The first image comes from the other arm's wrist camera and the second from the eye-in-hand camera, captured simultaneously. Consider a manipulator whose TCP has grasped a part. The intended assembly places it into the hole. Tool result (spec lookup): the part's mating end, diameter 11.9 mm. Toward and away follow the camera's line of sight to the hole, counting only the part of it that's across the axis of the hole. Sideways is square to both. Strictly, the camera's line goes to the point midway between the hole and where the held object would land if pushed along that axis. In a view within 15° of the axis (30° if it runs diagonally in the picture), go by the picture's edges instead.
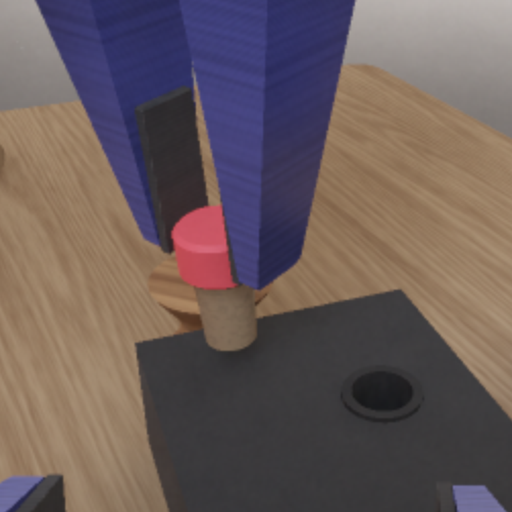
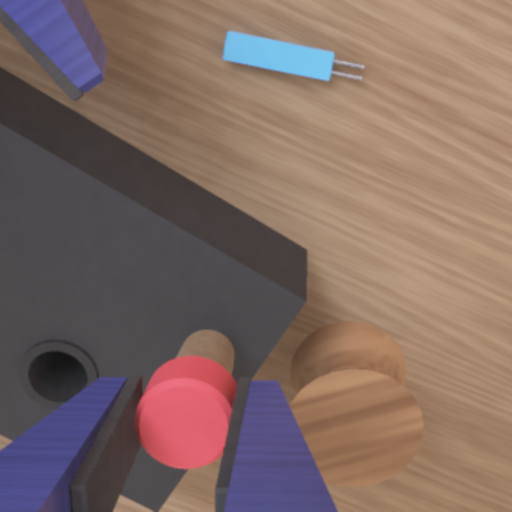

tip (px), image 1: (231, 334)
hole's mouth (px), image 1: (382, 390)
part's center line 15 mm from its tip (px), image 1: (223, 276)
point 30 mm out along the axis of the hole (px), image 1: (390, 264)
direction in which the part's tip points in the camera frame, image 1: [0.00, 0.81, 0.58]
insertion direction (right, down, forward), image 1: [-0.05, 0.85, 0.52]
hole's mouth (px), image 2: (57, 377)
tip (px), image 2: (207, 354)
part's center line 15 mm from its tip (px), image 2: (195, 390)
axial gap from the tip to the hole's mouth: 5 mm
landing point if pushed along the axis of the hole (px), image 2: (210, 343)
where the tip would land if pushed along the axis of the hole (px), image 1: (232, 351)

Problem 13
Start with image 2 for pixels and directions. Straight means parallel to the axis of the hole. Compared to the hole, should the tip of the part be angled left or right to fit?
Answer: Left.

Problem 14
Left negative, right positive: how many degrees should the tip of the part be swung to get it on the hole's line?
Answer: -2°

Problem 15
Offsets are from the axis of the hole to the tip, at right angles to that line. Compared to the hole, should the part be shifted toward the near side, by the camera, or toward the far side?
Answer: Toward the far side, 22 mm.

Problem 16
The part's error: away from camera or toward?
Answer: Toward the camera.

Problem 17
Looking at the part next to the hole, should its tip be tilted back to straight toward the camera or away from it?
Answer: Its tip should be tilted back toward the camera.

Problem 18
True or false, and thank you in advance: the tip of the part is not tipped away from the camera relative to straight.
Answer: False

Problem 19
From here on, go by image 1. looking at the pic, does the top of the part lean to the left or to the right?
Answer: left

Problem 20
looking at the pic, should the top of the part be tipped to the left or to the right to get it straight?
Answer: right
